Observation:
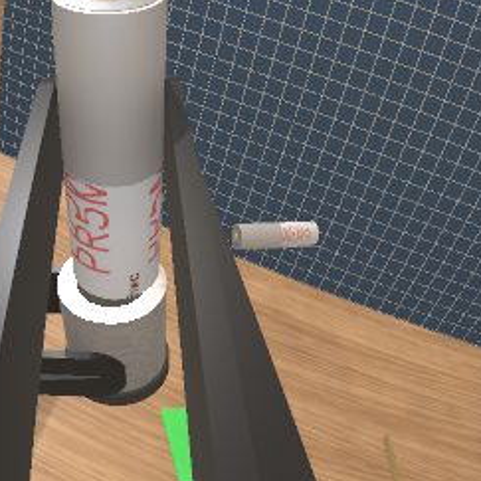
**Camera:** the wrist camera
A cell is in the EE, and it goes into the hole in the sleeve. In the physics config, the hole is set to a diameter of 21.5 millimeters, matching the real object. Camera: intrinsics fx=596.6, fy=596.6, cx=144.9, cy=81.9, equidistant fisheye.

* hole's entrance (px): (111, 281)
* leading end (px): (116, 268)
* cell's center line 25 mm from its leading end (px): (113, 189)
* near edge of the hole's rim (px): (113, 307)
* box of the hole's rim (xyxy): [76, 257, 147, 307]
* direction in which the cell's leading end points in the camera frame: [-0.01, 0.88, 0.48]
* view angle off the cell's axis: 44°

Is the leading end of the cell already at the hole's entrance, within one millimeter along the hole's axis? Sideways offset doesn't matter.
no
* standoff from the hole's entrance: 29.8 mm
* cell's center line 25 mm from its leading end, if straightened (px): (111, 188)
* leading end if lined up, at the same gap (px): (107, 207)
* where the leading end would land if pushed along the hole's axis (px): (120, 341)

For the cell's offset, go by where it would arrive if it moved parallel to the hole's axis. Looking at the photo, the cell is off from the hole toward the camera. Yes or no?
Yes

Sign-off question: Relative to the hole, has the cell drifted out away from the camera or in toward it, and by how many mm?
In toward the camera, 23.6 mm
